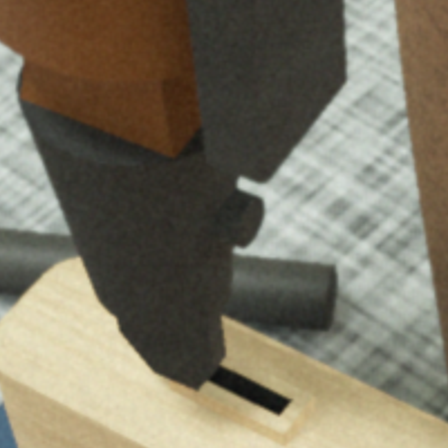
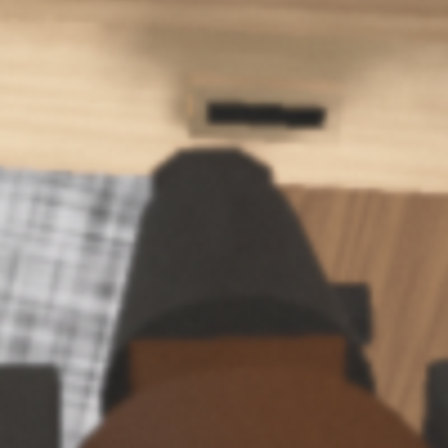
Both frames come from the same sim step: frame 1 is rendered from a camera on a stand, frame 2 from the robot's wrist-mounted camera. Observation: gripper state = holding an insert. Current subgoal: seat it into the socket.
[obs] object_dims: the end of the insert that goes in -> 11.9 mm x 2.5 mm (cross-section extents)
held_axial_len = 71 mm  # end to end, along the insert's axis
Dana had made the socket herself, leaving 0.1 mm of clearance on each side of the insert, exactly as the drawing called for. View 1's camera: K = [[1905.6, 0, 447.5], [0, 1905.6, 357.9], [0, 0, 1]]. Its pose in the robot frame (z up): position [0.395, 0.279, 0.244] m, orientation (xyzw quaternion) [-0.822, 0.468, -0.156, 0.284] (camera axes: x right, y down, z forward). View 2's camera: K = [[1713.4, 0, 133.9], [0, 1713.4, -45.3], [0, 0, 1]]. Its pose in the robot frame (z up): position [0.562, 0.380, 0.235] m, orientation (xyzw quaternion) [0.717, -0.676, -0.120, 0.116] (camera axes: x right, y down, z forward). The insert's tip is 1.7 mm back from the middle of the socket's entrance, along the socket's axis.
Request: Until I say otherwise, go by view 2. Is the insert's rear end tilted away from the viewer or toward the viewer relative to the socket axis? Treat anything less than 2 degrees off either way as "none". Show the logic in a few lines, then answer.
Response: Leading end at [208, 151]
30 mm back along its center line: [226, 306]
If it were straight, that would be at [217, 307]
The difference has a component of 0.1 px away from the viewer
At about 10.45 px/mm, that's 0.1 / 10.45 = 0.0 mm
Its rear end leans asin(0.0 / 30) = 0° that way
Final answer: none
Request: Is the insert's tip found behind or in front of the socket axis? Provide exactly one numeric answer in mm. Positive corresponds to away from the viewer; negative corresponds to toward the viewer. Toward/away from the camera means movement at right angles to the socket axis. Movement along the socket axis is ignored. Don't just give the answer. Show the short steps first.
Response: View 2: leading end at [208, 151], socket at [265, 115]
View 1: leading end at [178, 378], socket at [240, 385]
Let g be the gap along the axis, d the offset away from view 2's camera, and s the offset to the right in view 2
s ≈ -6.1 mm
In view 2 it looks 2.8 mm out along the axis: 0.42 g + 0.91 d + 0.04 s = 2.8
In view 1 it looks 1.8 mm out along the axis: 0.61 g - 0.67 d - 0.42 s = 1.8
Solving: g = 1.6 mm, d = 2.6 mm
Final answer: 2.6
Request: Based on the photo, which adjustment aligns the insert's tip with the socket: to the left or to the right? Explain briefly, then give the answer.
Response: Leading end at [208, 151], socket at [265, 115]
Gap along the axis ≈ 1.7 mm
Pushed straight in, it lands at [208, 144]
Its miss has a component of 60.5 px to the left
Scale that way ≈ 9.91 px/mm
Offset = 60.5 / 9.91 = 6.1 mm
Final answer: right
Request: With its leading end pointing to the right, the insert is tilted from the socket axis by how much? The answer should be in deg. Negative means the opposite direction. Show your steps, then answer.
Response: Leading end at [208, 151]
30 mm back along its center line: [226, 306]
If it were straight, that would be at [217, 307]
The difference has a component of 9.1 px to the right
At about 11.91 px/mm, that's 9.1 / 11.91 = 0.8 mm
Its rear end leans asin(0.8 / 30) = 2° that way, so its leading end points to the left
Final answer: -2
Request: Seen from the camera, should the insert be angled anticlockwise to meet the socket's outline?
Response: No
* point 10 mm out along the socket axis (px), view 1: [231, 328]
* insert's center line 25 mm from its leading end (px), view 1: [153, 227]
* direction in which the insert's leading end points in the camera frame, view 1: [-0.01, 0.61, 0.80]
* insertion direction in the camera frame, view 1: [0.01, 0.61, 0.79]
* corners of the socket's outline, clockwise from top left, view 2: [206, 99], [327, 106], [324, 131], [204, 124]
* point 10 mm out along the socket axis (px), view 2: [271, 159]
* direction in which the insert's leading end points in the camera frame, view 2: [-0.01, -0.33, 0.95]
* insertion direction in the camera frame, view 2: [0.02, -0.33, 0.94]
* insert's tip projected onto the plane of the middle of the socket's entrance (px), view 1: [179, 387]
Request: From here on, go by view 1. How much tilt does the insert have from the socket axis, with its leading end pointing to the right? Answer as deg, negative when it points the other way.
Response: -1
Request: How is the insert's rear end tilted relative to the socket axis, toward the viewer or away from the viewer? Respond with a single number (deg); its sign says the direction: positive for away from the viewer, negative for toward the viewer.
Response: -1
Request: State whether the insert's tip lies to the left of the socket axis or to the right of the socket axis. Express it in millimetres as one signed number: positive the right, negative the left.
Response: -6.5
